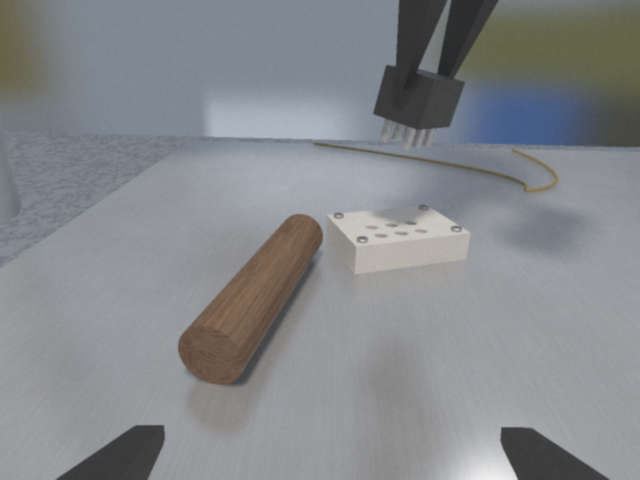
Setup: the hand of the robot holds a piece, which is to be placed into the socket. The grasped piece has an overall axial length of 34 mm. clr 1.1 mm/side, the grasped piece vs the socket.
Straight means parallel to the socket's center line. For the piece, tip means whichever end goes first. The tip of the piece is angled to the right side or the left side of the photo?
It is angled to the left side.
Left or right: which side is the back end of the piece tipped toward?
Right
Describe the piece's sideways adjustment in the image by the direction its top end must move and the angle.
Left, 12°
